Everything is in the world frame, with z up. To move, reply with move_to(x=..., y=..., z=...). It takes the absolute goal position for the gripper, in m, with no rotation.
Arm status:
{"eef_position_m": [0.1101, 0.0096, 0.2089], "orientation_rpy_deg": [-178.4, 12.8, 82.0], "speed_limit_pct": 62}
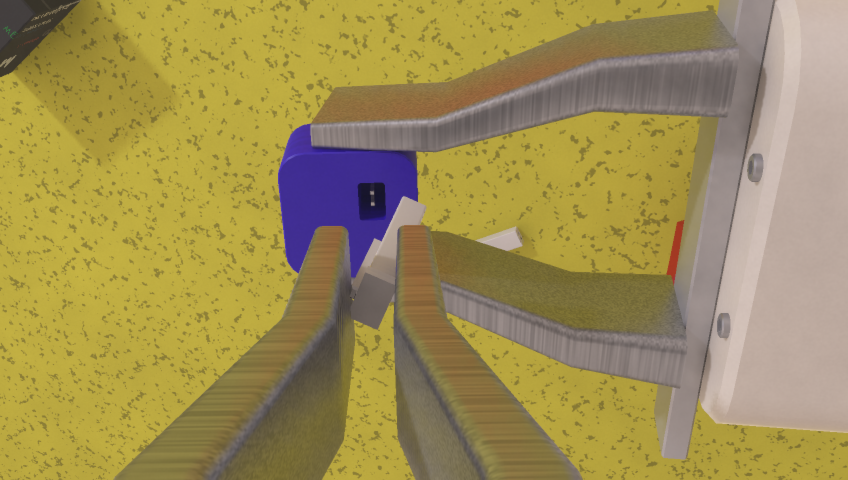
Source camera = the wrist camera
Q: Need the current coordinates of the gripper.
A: [0.1101, 0.0096, 0.2089]

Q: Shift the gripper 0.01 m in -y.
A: move_to(x=0.1101, y=-0.0004, z=0.2089)
